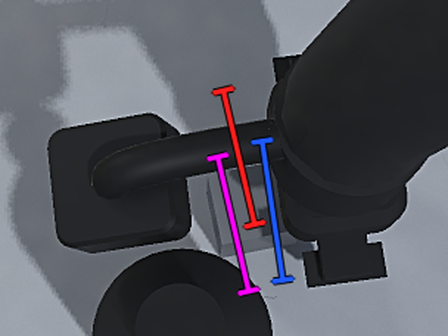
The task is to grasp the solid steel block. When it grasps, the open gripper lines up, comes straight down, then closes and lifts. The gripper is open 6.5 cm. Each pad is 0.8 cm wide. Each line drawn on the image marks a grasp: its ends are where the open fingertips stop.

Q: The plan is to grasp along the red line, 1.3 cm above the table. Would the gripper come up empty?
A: Yes.
